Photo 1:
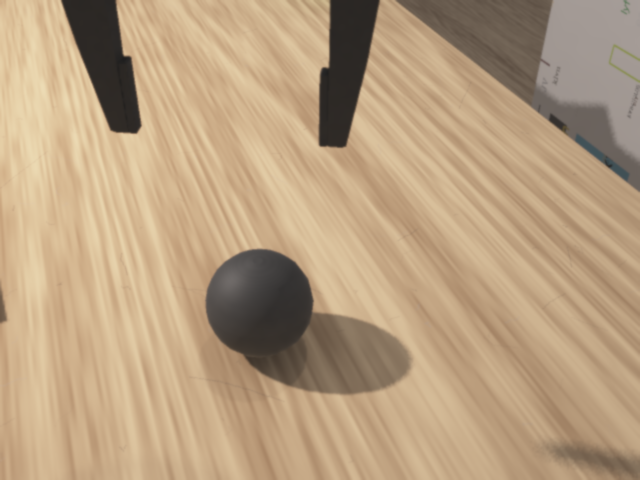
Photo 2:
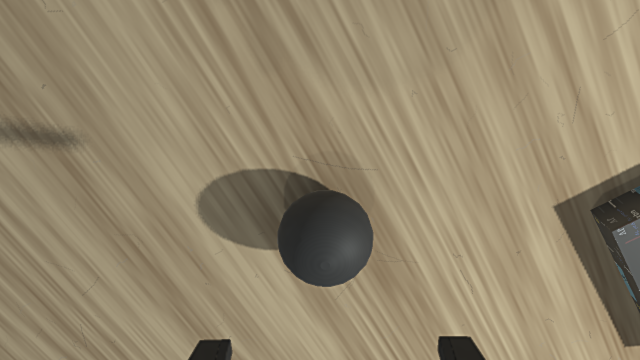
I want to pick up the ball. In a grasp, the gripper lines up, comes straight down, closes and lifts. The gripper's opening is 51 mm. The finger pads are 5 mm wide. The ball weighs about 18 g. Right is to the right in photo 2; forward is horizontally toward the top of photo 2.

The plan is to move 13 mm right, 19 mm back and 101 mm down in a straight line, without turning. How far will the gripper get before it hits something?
About 69 mm
